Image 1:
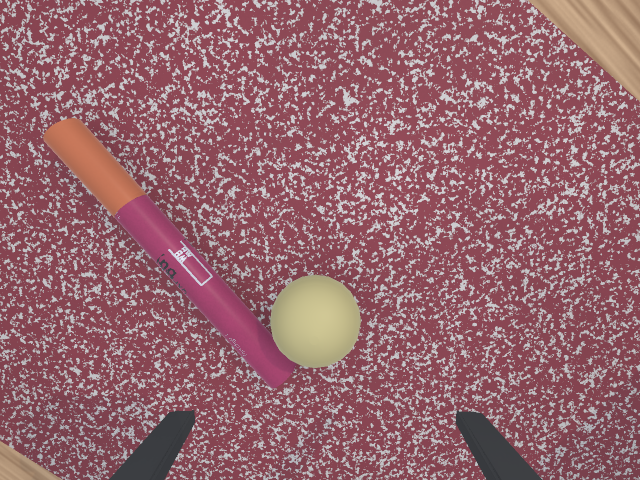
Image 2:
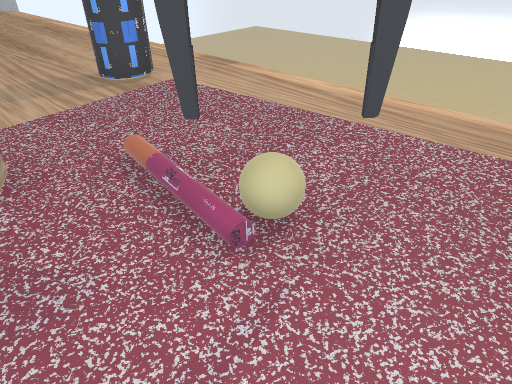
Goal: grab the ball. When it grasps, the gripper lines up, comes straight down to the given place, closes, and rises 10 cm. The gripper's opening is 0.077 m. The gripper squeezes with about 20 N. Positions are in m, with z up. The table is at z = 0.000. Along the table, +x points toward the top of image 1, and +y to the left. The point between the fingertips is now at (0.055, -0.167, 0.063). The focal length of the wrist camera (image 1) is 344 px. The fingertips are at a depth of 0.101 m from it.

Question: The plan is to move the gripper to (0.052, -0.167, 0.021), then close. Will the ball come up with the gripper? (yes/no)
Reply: no

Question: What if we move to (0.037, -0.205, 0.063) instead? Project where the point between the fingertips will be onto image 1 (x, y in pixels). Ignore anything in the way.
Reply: (447, 469)

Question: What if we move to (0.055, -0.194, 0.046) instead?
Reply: (401, 382)

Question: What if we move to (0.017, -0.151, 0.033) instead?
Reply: (283, 450)

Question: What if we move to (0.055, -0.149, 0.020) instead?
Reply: (282, 346)

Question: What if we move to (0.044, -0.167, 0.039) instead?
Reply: (323, 397)

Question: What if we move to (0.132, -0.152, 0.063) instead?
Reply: (265, 146)

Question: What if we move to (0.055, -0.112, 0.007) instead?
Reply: (203, 333)

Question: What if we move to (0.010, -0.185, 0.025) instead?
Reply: (366, 451)
